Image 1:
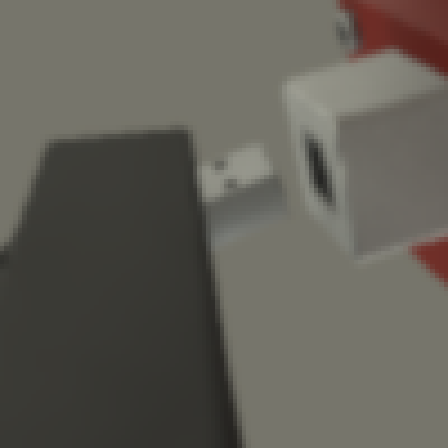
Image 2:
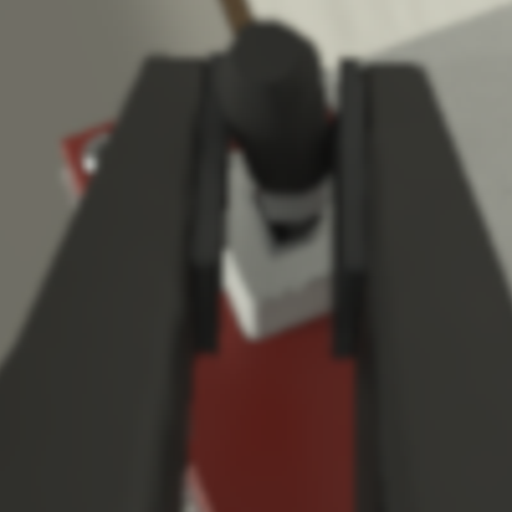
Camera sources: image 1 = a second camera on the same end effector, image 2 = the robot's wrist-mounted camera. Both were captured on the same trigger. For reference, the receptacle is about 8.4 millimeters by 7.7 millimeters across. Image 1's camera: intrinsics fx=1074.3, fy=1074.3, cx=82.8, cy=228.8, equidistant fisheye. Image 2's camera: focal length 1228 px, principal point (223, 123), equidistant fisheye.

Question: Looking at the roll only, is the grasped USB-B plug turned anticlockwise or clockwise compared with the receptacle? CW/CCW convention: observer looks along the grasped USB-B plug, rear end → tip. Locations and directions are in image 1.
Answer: clockwise
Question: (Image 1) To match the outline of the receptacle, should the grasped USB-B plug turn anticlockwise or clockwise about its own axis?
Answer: anticlockwise
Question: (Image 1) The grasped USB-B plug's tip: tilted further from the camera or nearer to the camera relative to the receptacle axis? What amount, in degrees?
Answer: nearer, 2.5°
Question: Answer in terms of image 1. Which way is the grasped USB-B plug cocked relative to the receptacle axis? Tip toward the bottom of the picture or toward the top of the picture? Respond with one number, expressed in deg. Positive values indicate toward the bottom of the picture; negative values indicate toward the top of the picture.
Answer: -6.3
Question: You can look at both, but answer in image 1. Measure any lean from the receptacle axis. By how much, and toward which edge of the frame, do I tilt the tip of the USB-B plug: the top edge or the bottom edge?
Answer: 6.3° toward the bottom edge
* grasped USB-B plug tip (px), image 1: (272, 176)
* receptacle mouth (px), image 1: (318, 169)
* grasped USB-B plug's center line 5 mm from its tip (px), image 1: (236, 192)
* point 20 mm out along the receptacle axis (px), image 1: (167, 214)
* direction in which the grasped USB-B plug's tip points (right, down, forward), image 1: [0.92, -0.39, -0.02]
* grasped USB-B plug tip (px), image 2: (297, 189)
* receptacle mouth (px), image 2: (290, 209)
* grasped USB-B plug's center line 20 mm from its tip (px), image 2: (282, 127)
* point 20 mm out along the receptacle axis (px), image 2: (294, 144)
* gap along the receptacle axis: 6.0 mm
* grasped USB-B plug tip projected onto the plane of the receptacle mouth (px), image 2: (296, 207)
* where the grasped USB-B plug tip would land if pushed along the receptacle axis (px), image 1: (317, 163)
